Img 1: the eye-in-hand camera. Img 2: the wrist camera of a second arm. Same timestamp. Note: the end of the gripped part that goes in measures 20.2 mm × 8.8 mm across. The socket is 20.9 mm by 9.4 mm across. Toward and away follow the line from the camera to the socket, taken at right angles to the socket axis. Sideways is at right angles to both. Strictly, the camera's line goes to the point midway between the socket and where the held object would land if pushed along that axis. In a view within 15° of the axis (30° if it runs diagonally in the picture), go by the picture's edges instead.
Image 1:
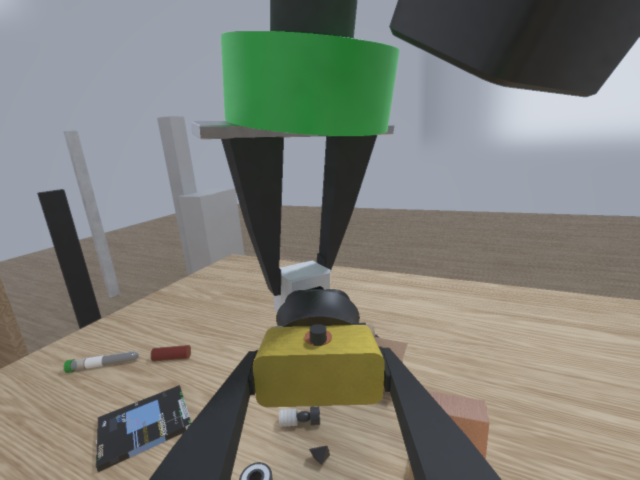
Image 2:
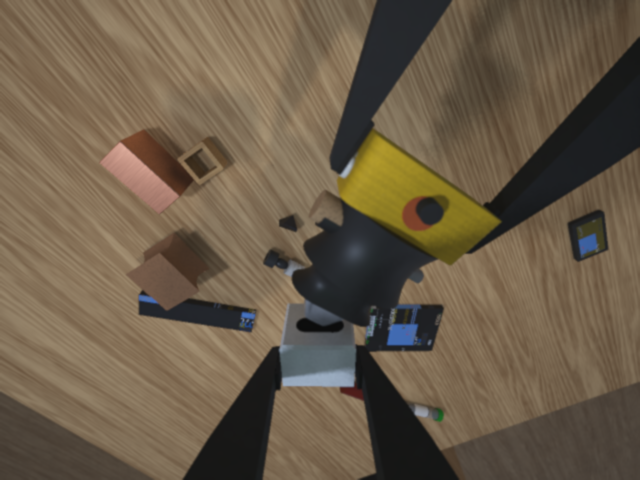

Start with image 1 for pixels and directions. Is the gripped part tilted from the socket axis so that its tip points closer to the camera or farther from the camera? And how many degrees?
25 degrees farther
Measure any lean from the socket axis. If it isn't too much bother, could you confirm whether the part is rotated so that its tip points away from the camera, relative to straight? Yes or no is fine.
Yes
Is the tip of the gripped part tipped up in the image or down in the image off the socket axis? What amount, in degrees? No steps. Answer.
22 degrees up
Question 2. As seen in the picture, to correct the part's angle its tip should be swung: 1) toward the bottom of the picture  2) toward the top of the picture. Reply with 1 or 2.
1
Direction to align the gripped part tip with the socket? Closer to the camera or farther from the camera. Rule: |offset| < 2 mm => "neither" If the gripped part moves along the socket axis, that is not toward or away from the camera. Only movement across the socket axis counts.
neither
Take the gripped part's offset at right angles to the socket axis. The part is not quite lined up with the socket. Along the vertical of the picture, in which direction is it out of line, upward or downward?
Upward
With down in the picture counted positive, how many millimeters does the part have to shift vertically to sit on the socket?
2.2 mm
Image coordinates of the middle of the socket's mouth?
[310, 295]
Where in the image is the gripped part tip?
[317, 295]
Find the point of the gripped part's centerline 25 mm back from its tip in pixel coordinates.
[317, 316]
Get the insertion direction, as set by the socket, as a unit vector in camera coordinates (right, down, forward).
[-0.56, -0.23, 0.79]
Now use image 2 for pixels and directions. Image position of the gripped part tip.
[315, 318]
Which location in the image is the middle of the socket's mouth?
[319, 324]
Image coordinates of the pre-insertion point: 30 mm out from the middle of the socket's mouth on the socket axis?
[318, 265]
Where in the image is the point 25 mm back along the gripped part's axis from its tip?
[349, 276]
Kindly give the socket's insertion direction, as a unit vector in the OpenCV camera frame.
[0.01, 0.88, 0.47]
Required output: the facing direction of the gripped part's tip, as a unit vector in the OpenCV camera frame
[-0.54, 0.75, 0.38]
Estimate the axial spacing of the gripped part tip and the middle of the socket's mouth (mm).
4.7
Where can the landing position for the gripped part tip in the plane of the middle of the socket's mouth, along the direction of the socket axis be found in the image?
[315, 326]
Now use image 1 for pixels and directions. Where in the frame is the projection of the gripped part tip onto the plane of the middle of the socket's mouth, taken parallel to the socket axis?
[313, 292]
